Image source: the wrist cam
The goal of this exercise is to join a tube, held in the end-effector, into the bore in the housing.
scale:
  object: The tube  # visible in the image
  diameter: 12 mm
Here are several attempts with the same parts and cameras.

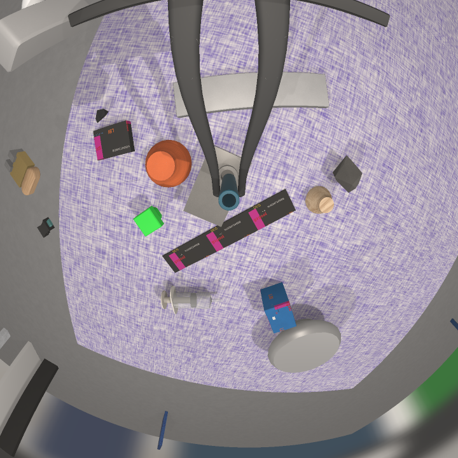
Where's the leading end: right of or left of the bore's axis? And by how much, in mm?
1.6 mm right

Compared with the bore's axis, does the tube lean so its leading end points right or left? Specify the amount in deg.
0 degrees

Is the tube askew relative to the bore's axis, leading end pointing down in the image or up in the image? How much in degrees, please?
0 degrees
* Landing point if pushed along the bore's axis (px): [228, 177]

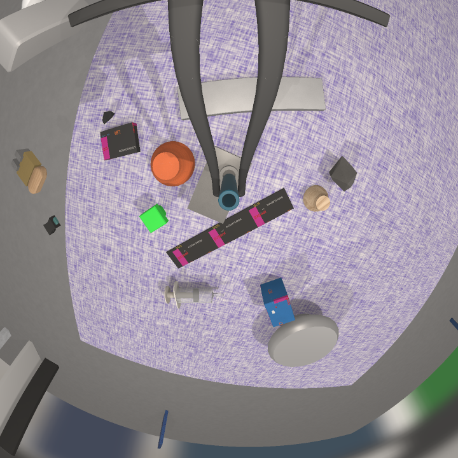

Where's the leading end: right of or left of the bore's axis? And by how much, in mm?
0.0 mm

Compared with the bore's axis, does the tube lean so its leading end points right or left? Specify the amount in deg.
0 degrees

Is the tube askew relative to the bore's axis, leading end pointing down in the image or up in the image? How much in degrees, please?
0 degrees
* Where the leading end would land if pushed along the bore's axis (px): [229, 176]

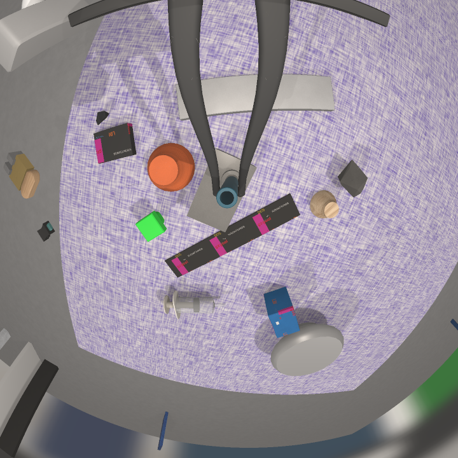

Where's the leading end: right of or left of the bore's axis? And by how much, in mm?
0.5 mm left

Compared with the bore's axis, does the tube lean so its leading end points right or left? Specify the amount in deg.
3 degrees right

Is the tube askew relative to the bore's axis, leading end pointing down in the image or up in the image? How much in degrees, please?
3 degrees down
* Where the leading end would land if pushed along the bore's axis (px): [231, 181]

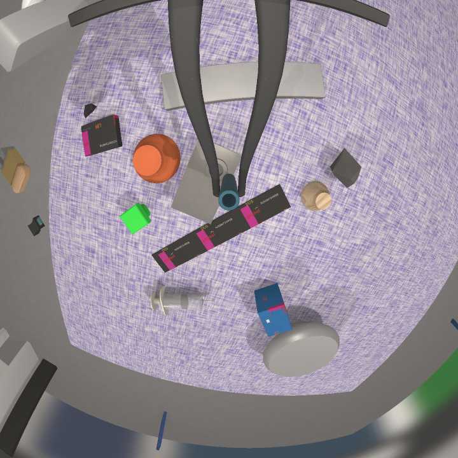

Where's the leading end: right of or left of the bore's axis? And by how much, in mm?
11.7 mm right

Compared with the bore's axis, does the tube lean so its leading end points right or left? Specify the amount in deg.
0 degrees

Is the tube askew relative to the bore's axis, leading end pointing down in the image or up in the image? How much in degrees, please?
0 degrees
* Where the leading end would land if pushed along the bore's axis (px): [228, 179]

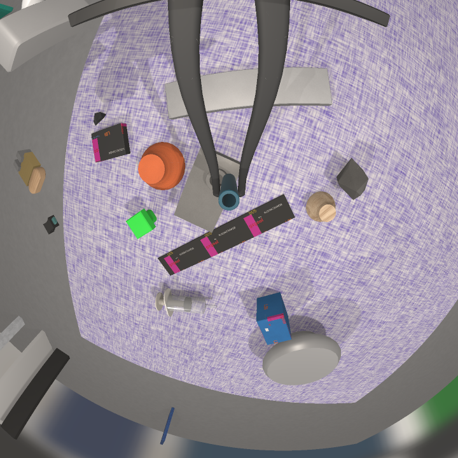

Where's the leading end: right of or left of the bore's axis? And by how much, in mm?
11.6 mm right

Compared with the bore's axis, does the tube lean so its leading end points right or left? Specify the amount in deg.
6 degrees left

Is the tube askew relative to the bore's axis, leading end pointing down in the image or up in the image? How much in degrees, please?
0 degrees
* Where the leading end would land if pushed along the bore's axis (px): [229, 179]

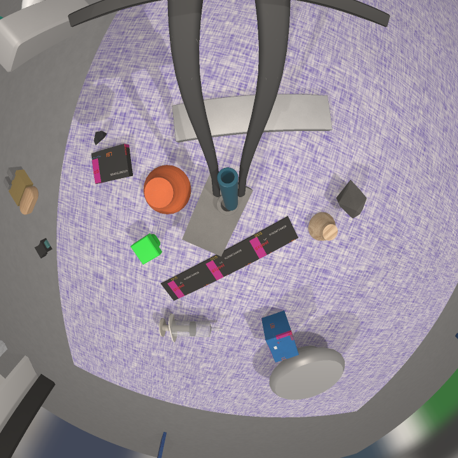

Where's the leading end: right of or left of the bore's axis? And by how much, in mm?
3.4 mm right

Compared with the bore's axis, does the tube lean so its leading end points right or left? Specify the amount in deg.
2 degrees right

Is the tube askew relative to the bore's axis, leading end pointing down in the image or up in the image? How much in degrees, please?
21 degrees down
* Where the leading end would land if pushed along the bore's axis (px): [231, 203]

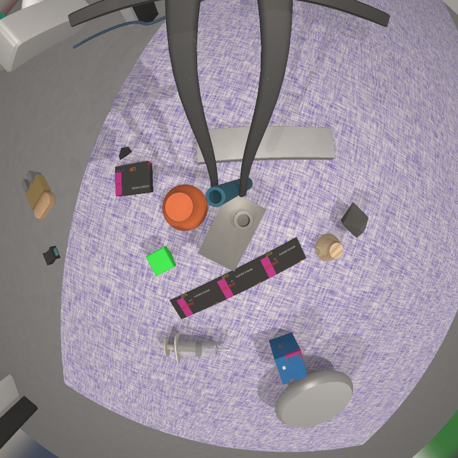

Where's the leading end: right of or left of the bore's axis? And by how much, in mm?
1.2 mm right

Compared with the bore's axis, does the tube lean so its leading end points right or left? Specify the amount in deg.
17 degrees right

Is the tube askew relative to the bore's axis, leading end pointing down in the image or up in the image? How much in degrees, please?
13 degrees up
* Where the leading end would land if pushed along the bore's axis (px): [244, 186]

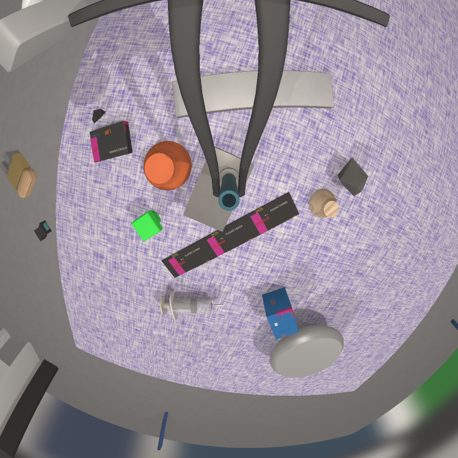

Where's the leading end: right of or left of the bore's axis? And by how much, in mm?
0.0 mm

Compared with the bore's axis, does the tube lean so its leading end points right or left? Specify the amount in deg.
0 degrees

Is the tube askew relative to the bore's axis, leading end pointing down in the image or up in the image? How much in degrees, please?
0 degrees
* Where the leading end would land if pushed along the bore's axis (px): [228, 179]
